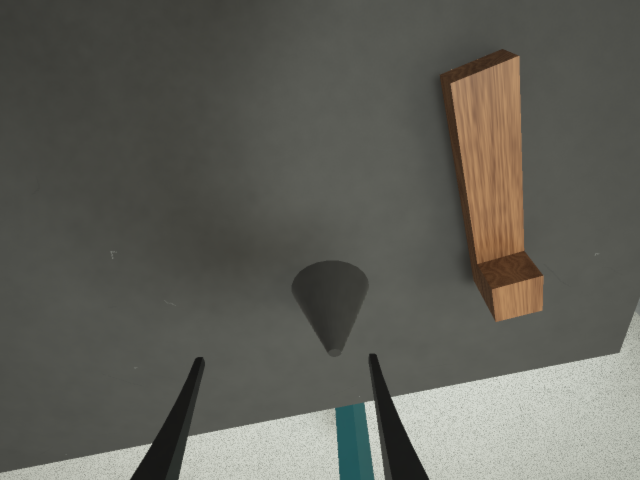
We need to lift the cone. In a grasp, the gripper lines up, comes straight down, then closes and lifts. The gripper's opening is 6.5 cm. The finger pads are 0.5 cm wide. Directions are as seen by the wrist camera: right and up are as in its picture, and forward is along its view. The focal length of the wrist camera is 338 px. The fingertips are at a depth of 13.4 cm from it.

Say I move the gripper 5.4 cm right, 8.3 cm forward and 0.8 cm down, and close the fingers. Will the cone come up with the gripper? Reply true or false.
false

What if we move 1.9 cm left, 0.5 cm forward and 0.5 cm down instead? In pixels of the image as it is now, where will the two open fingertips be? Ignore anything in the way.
(160, 367) and (320, 363)
